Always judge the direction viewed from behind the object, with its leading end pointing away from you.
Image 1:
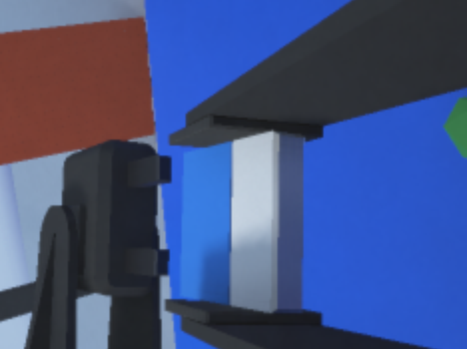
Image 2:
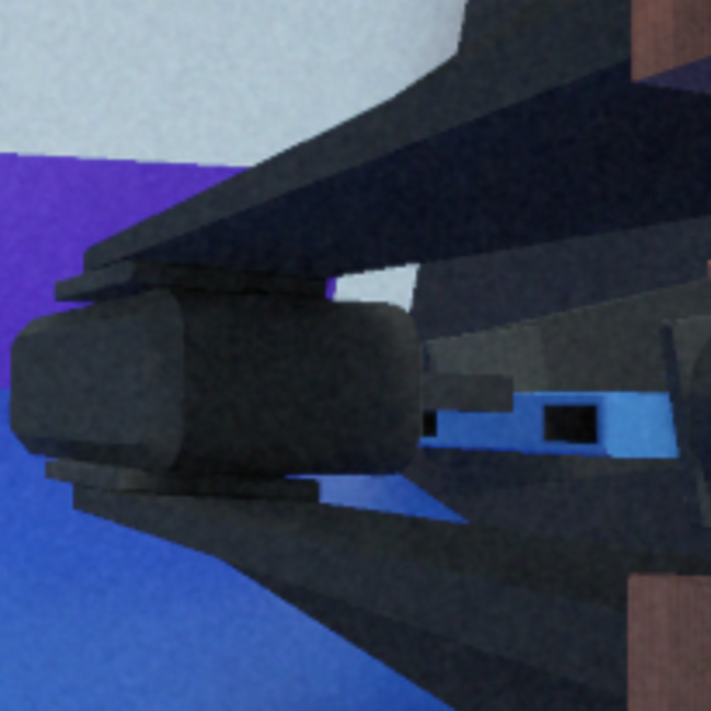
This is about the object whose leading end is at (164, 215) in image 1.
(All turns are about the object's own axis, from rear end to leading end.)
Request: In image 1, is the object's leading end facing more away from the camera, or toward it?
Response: Toward
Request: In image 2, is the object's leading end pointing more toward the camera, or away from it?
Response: Away
